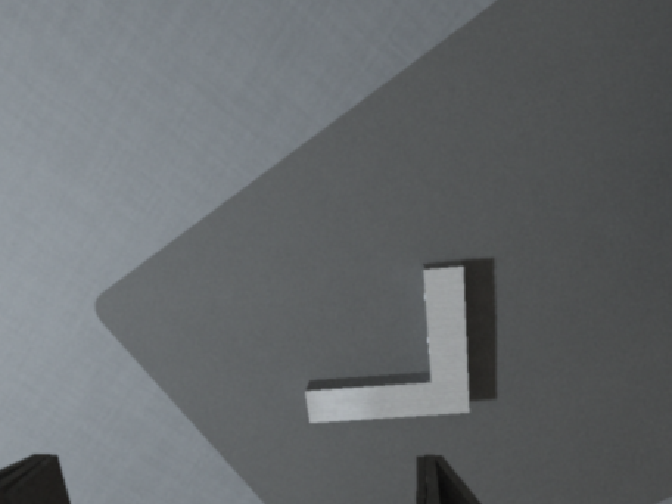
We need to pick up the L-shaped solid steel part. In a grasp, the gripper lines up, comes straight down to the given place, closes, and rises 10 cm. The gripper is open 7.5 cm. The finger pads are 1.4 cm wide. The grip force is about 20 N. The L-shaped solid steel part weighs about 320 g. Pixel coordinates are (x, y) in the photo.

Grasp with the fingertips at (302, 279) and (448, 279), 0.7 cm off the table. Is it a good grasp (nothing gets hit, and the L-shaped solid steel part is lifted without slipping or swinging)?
No.
